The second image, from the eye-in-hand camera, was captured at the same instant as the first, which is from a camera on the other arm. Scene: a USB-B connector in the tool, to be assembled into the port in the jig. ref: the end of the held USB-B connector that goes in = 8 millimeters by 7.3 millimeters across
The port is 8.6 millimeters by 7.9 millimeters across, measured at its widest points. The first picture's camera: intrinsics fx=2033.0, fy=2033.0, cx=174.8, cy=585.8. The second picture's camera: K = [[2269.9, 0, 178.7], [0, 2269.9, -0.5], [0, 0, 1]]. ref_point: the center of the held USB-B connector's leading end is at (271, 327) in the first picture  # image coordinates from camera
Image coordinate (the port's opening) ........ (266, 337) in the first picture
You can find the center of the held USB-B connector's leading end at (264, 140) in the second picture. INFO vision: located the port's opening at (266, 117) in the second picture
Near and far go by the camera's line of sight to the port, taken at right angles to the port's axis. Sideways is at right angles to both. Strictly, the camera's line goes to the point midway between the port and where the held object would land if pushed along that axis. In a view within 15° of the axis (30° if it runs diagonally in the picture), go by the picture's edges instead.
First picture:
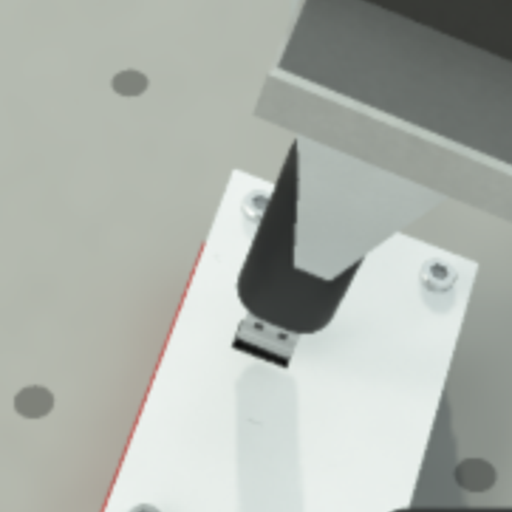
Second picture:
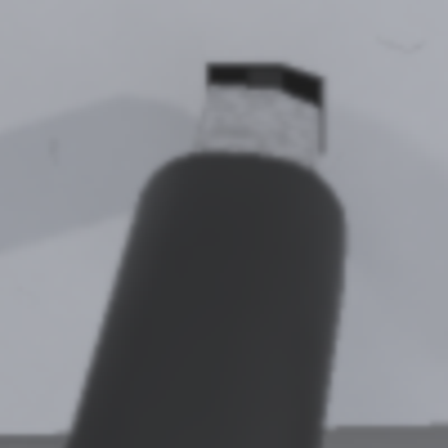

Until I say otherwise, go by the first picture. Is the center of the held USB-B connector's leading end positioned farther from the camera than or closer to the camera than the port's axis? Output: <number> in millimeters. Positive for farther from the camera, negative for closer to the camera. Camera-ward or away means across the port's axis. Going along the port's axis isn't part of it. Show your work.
The first picture: tip at (271, 327), port at (266, 337)
The second picture: tip at (264, 140), port at (266, 117)
Let g be the gap along the axis, d the offset away from the first picture's camera, and s the offset to the right in the first picture
s ≈ 0.0 mm
In the first picture it looks 1.5 mm out along the axis: 0.6 g + 0.8 d = 1.5
In the second picture it looks -0.2 mm across the axis (right is positive): 0.99 d - 0.11 s = -0.2
Solving: g = 2.8 mm, d = -0.2 mm
Answer: -0.2
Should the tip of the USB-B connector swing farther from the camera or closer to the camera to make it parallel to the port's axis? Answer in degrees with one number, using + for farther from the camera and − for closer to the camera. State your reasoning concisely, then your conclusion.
If it were straight, the USB-B connector would be seen about 37° from end-on
It's seen about 29° from end-on
Its rear end leans 37 - 29 = 8° closer to the camera, so its tip points farther from the camera
Answer: -8
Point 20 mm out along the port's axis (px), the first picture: (303, 254)
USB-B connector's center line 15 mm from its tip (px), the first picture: (293, 278)
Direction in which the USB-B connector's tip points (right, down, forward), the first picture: [-0.16, 0.32, 0.93]
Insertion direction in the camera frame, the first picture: [-0.21, 0.44, 0.87]
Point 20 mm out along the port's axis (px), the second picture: (277, 296)
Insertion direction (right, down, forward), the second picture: [0.00, -0.48, 0.88]
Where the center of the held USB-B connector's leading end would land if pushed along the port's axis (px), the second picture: (263, 117)
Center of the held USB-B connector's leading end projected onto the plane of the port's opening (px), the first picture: (266, 338)
